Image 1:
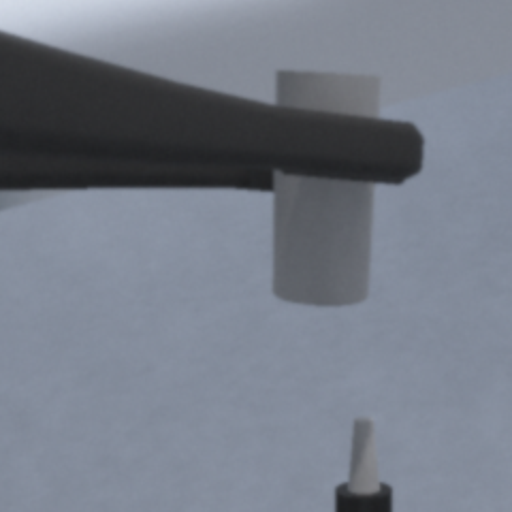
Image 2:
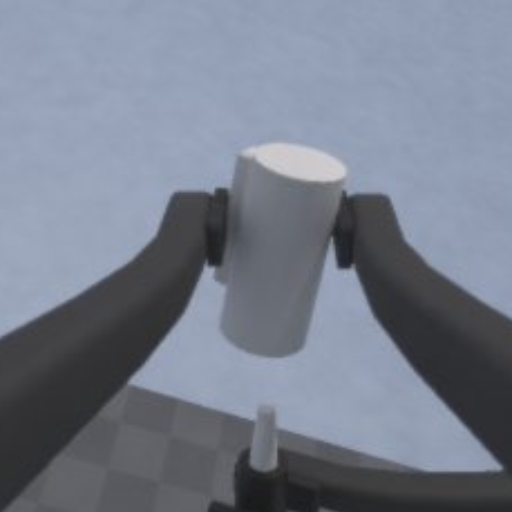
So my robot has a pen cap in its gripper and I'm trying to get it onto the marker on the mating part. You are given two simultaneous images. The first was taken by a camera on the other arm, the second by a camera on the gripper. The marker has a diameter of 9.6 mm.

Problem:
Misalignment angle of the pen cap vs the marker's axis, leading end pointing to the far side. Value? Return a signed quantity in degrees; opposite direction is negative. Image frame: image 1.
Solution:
8
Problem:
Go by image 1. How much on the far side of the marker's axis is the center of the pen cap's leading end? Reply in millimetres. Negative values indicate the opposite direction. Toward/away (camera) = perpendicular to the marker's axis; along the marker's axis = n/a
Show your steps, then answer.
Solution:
Image 1: leading end at (320, 295), marker at (363, 419)
Image 2: leading end at (262, 332), marker at (266, 407)
Let g be the gap along the axis, d the offset away from image 1's camera, and s the offset to the right in image 1
s ≈ -6.1 mm
In image 1 it looks 17.3 mm out along the axis: 0.97 g + 0.23 d + 0.01 s = 17.3
In image 2 it looks -1.3 mm across the axis (right is positive): -0.95 d + 0.3 s = -1.3
Solving: g = 18.0 mm, d = -0.6 mm
Answer: -0.6
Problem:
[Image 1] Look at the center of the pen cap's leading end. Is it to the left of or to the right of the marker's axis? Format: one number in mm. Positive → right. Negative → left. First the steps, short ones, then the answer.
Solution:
Leading end at (320, 295), marker at (363, 419)
Gap along the axis ≈ 18.0 mm
Pushed straight on, it lands at (321, 420)
Its miss has a component of 42.0 px left
Scale that way ≈ 6.84 px/mm
Offset = 42.0 / 6.84 = 6.1 mm
Answer: -6.1
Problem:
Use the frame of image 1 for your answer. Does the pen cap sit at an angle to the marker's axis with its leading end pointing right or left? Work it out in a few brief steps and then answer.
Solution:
Leading end at (320, 295)
20 mm back along its center line: (326, 143)
If it were straight, that would be at (318, 143)
The difference has a component of 7.5 px right
At about 7.57 px/mm, that's 7.5 / 7.57 = 1.0 mm
Its tail end leans asin(1.0 / 20) = 3° that way, so its leading end points left
Answer: Left
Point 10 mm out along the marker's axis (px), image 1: (364, 351)
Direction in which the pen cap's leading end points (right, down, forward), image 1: [-0.05, 0.92, 0.39]
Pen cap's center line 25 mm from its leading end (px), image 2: (295, 182)
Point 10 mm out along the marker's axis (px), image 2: (269, 355)
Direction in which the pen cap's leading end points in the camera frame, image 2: [-0.19, 0.93, 0.31]
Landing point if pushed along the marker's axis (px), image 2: (256, 431)
